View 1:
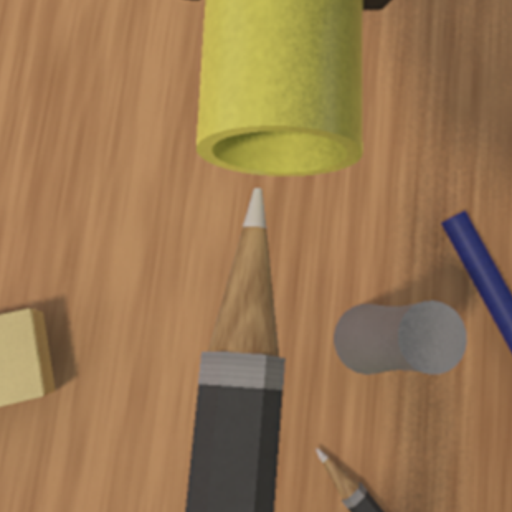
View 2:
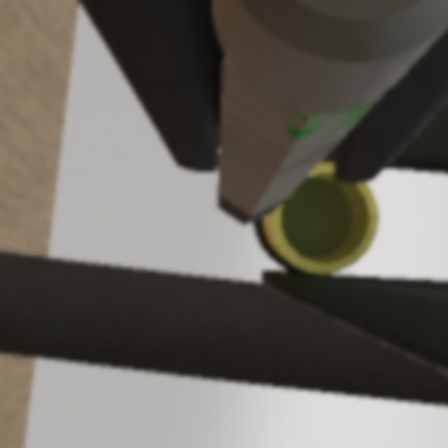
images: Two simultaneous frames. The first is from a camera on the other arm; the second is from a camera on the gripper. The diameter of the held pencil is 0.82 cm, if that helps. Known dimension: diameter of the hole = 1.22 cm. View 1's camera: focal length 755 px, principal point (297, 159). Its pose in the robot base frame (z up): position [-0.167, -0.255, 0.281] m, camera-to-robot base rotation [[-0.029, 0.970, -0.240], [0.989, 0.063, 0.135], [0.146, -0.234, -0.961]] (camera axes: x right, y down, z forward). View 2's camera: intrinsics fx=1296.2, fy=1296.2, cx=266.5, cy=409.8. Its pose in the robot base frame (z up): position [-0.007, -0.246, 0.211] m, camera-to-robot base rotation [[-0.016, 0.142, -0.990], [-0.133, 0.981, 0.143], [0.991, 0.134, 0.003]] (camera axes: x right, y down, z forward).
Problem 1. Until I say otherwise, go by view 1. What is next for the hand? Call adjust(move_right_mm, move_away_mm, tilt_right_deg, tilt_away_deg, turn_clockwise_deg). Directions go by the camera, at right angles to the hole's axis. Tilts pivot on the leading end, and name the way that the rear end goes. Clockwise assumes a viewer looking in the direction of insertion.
adjust(2.0, -11.1, 3, 0, 0)
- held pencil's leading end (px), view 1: (258, 189)
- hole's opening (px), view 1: (279, 153)
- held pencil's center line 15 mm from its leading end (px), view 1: (245, 337)
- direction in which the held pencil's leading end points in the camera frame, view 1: [0.07, -0.95, 0.30]
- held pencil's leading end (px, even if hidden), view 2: (243, 201)
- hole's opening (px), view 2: (324, 218)
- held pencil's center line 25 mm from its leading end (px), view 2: (248, 188)
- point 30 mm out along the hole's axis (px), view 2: (347, 219)
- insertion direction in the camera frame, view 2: [-0.04, -0.15, 0.99]
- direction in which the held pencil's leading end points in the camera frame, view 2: [-0.04, -0.10, 0.99]
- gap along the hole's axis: 0.4 mm
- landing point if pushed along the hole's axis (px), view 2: (243, 201)
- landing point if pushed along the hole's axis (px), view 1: (258, 185)

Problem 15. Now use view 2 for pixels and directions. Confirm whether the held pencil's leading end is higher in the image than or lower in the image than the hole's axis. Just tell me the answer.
higher

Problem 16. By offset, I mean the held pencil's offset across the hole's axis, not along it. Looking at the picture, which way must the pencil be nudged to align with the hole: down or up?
Down
